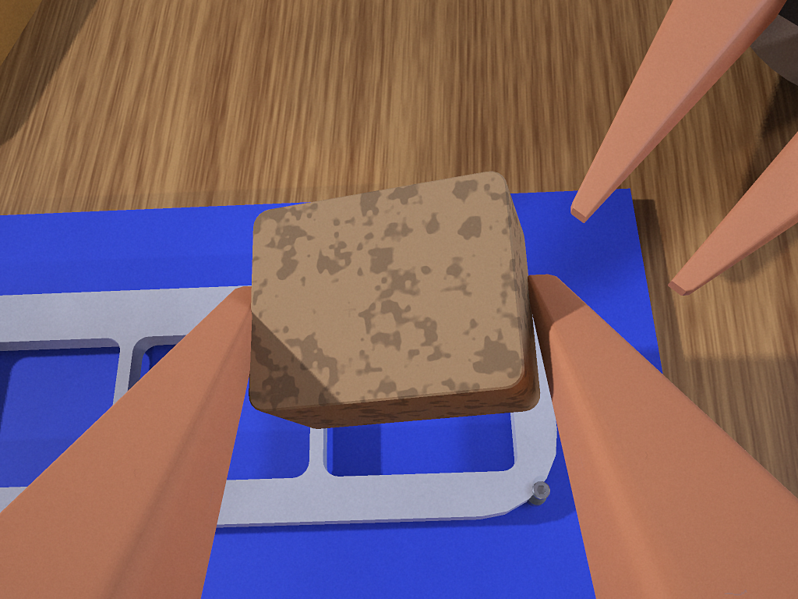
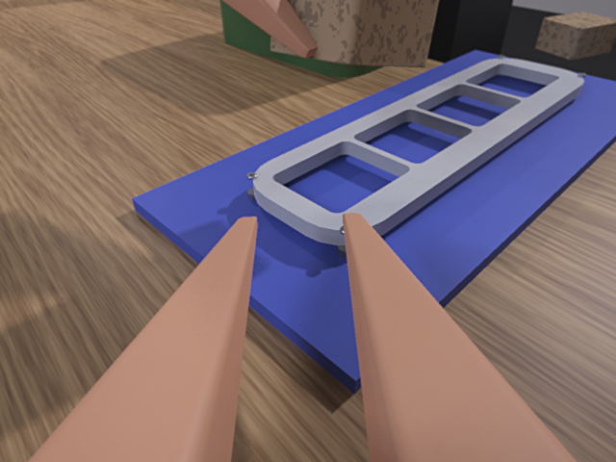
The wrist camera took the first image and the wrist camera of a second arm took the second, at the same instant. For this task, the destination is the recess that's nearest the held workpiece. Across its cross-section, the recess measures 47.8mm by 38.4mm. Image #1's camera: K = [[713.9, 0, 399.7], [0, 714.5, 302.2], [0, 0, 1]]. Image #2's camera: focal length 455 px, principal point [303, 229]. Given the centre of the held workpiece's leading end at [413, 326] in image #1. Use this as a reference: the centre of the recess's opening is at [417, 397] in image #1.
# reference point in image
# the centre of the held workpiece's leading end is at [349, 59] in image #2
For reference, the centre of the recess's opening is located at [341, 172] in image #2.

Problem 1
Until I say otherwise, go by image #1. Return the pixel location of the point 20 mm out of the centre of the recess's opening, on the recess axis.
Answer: [416, 373]

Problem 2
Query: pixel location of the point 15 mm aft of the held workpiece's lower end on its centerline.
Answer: [390, 304]

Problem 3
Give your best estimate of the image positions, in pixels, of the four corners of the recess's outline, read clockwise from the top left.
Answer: [325, 329], [505, 322], [518, 470], [322, 477]

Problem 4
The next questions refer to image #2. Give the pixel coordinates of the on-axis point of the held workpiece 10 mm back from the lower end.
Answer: [353, 28]

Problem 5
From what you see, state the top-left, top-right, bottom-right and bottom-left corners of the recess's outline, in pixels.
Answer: [268, 177], [345, 139], [413, 168], [337, 215]

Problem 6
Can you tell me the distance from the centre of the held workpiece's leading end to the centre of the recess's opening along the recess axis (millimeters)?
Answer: 46.7

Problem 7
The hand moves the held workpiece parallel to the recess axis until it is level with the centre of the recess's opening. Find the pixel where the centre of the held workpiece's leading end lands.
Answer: [344, 174]

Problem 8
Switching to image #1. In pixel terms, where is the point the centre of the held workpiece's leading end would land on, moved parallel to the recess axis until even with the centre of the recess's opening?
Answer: [417, 392]

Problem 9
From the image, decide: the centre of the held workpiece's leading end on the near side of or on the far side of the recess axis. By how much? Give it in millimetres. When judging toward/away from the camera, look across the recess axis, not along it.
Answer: 1.2 mm to the far side

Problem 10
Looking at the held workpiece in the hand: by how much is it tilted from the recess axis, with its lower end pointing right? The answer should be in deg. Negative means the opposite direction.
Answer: 15

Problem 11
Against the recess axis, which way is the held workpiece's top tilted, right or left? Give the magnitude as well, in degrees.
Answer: 15° left

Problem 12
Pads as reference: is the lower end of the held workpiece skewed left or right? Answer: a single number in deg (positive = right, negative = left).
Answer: 14

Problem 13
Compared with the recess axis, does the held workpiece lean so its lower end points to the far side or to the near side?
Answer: far side

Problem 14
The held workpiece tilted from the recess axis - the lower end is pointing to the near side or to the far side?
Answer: far side

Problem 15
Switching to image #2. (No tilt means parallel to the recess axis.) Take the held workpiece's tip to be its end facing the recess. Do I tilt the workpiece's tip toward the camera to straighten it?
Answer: No.

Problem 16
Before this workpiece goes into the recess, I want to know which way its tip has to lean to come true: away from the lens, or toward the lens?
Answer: Away from the lens
